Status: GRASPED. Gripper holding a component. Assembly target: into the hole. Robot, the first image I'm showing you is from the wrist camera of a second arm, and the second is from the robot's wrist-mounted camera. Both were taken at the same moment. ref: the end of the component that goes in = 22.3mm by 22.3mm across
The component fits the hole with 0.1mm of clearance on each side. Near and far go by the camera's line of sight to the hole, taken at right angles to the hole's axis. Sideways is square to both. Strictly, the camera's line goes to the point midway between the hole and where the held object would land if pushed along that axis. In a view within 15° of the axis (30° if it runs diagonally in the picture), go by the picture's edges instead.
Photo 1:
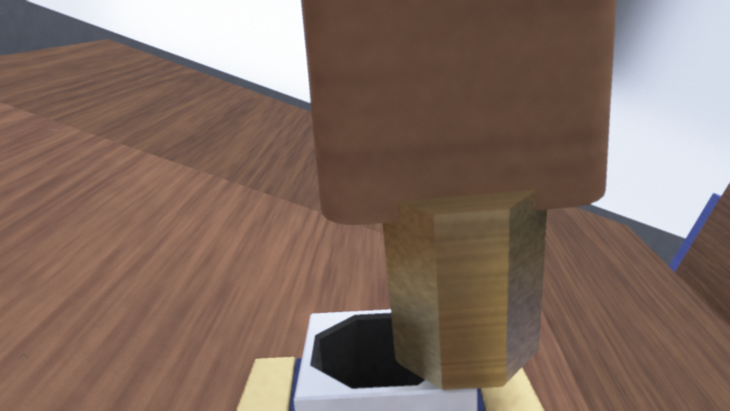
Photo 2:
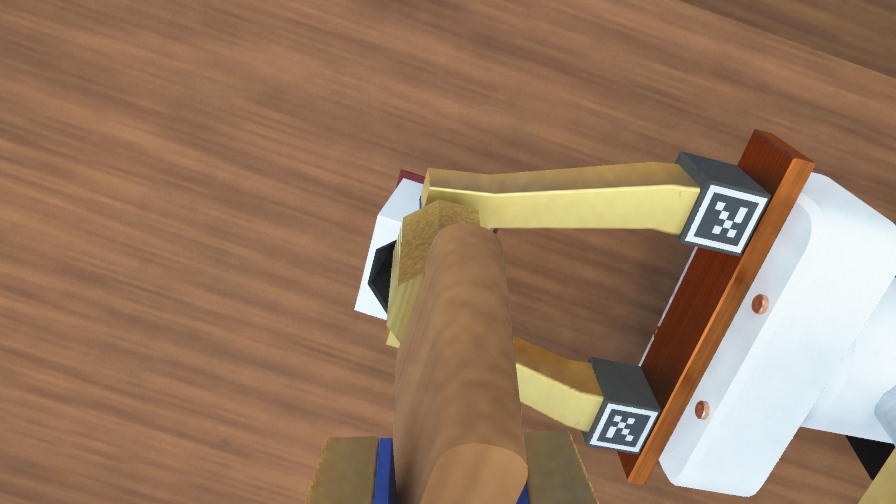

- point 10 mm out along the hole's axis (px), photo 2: [409, 301]
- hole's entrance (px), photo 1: [382, 345]
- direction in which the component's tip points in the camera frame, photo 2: [-0.02, -0.49, 0.87]
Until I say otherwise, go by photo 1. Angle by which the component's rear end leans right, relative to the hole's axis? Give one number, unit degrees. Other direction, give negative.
-1
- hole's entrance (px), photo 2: [418, 281]
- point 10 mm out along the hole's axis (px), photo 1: [379, 292]
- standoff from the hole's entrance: 2.4 mm
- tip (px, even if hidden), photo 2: [444, 243]
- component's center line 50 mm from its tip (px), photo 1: [455, 27]
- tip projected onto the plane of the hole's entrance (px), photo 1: [462, 353]
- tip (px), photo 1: [462, 340]
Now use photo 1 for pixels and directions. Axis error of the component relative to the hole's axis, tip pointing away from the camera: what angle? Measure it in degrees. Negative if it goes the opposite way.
11
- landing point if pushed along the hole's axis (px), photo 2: [446, 239]
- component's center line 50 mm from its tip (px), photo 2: [449, 384]
